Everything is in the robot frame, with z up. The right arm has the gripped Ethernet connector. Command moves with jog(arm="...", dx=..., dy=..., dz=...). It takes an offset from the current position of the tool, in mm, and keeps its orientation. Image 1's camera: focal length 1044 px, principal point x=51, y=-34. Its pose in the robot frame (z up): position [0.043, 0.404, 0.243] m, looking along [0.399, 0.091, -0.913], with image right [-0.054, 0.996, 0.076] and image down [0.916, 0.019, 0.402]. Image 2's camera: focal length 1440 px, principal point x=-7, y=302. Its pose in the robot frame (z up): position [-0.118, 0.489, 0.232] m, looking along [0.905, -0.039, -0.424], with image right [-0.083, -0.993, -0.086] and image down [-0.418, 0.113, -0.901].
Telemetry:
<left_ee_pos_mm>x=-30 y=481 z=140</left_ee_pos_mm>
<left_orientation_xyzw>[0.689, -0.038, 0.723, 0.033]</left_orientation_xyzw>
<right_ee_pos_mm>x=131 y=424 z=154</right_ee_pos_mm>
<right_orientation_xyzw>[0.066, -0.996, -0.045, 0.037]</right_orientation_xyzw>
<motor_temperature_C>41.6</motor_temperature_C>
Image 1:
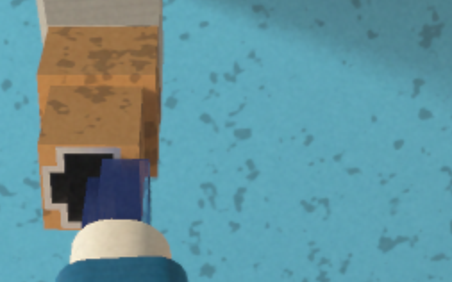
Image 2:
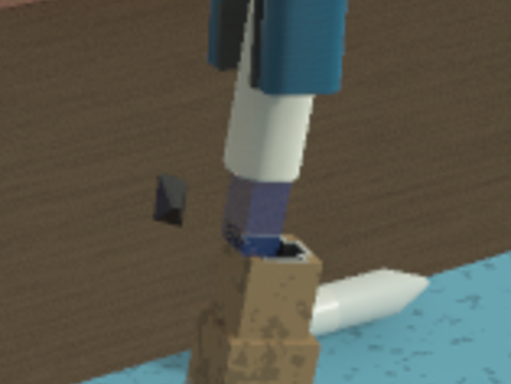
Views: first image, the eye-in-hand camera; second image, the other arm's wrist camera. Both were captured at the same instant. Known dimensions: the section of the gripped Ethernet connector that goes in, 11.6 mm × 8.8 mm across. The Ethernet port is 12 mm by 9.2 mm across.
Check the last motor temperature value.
41.6 C
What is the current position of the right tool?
x=131 y=424 z=154
